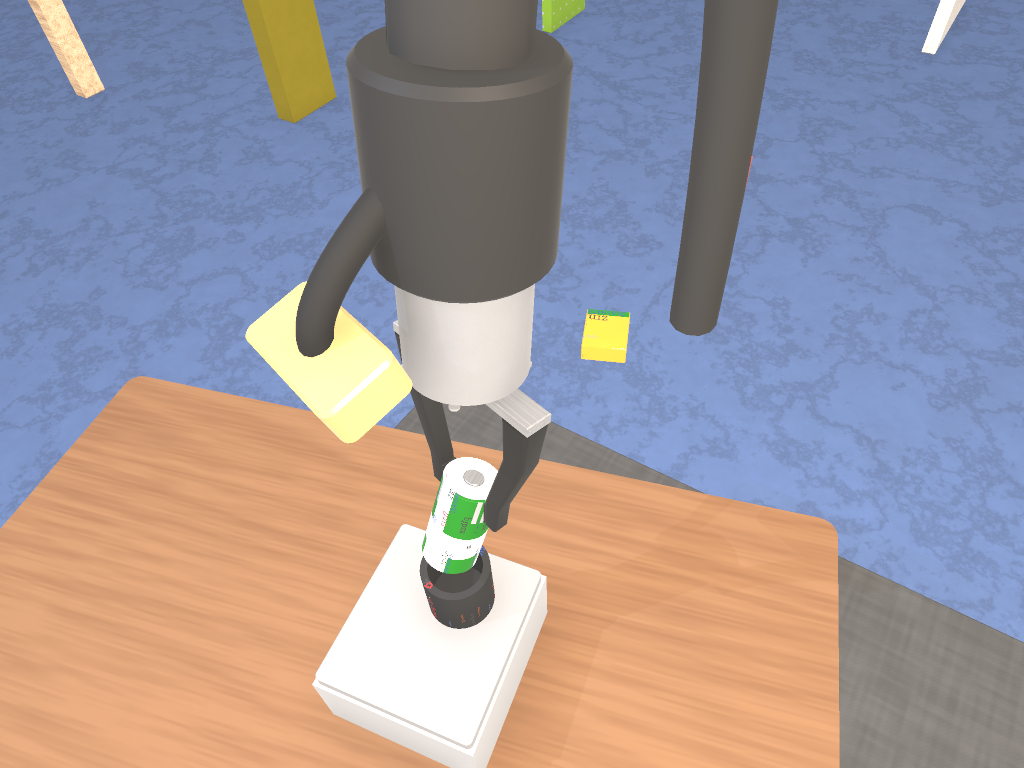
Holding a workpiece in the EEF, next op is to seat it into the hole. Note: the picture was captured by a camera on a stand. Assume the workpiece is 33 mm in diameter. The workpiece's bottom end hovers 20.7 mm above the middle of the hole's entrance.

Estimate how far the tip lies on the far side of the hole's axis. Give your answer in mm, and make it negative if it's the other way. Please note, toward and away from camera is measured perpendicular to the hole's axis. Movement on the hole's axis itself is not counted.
-0.5
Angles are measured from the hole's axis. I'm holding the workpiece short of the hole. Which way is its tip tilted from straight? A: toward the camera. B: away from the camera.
A
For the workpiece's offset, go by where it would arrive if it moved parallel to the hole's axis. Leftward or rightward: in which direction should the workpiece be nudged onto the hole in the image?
Rightward
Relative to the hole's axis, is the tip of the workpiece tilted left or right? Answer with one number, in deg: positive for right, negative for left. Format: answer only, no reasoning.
-19.9
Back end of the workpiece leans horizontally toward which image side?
Right
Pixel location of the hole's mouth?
[455, 566]
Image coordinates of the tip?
[449, 550]
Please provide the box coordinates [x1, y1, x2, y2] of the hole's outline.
[427, 541, 482, 592]
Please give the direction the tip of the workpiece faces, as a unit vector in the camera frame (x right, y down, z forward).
[-0.26, 0.77, 0.59]
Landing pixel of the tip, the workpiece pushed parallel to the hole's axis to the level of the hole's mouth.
[453, 567]
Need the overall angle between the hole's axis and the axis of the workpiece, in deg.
20.7 deg
